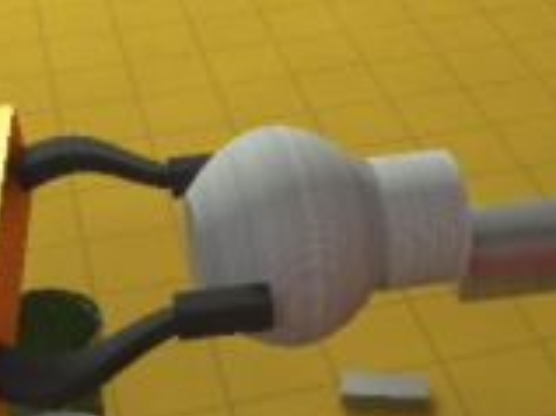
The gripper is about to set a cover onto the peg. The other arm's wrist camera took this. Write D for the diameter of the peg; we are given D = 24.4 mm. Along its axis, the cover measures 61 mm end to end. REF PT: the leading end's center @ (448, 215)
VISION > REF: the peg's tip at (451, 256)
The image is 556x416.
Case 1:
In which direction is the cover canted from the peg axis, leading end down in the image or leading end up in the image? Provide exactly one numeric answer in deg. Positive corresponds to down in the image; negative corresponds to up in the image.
-1
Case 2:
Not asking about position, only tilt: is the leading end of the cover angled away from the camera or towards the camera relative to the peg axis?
Away
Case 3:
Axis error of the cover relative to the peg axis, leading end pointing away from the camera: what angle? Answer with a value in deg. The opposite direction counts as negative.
+7
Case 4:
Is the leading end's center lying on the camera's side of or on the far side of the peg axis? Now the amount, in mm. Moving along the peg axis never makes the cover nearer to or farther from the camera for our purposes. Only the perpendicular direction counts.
Hard to tell from this view: somewhere between 31.0 mm to the camera's side and 13.0 mm to the camera's side. A closer look or another angle would help.
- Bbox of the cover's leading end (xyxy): [427, 149, 472, 280]
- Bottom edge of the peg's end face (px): (455, 296)
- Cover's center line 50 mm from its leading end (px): (242, 244)
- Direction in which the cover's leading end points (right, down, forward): [0.96, -0.18, 0.23]
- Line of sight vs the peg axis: 78 degrees
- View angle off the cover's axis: 71 degrees
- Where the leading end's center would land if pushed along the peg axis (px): (461, 214)
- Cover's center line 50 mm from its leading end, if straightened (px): (239, 239)
